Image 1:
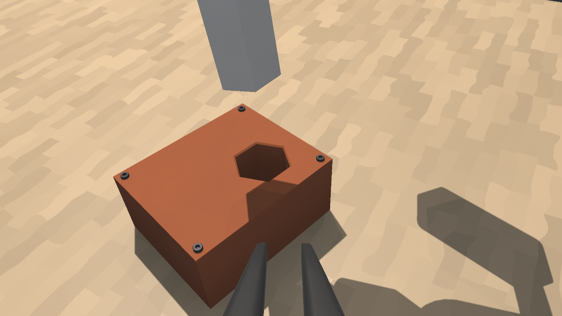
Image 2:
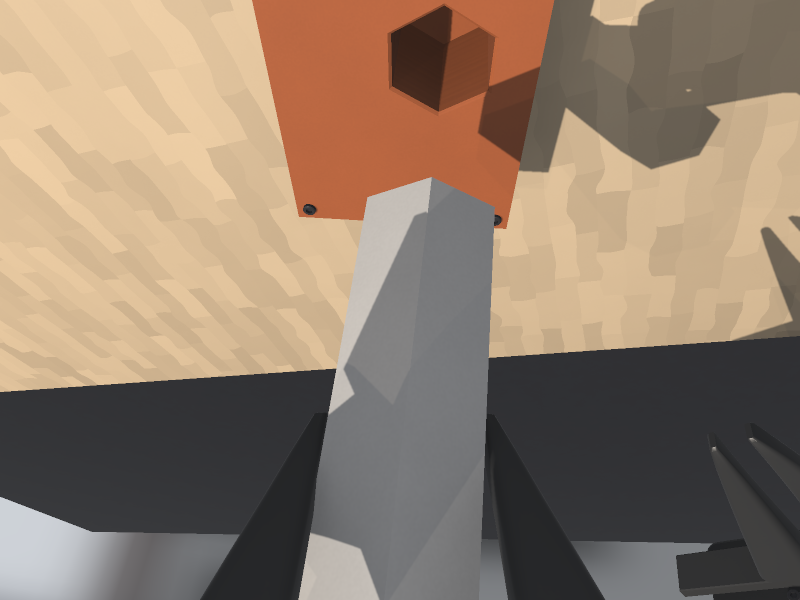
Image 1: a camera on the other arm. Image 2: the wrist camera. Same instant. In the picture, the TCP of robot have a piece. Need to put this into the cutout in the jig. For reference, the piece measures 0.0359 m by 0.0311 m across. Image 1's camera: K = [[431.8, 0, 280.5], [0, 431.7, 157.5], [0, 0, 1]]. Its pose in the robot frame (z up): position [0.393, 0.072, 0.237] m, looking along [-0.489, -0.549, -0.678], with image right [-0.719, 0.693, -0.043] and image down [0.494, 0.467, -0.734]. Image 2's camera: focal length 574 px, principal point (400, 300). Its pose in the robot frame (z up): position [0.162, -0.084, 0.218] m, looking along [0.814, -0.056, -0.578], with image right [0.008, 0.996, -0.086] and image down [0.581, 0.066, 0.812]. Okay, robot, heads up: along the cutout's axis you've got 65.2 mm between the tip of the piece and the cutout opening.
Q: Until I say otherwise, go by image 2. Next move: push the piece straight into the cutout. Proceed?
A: No. Tilt the piece's rear end 6 degrees closer to the camera, pivoting on its tip. Shift the piece 3.0 mm closer to the camera. Then push it straight in.
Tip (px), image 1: (249, 74)
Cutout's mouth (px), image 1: (262, 160)
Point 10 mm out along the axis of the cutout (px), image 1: (260, 149)
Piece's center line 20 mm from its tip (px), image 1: (241, 41)
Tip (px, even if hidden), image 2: (430, 220)
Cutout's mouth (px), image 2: (441, 64)
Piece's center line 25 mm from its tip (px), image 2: (420, 304)
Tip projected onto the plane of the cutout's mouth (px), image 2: (441, 73)
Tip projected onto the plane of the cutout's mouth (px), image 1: (258, 163)
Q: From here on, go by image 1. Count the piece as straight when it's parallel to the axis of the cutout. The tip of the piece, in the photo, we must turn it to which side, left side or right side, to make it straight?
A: left
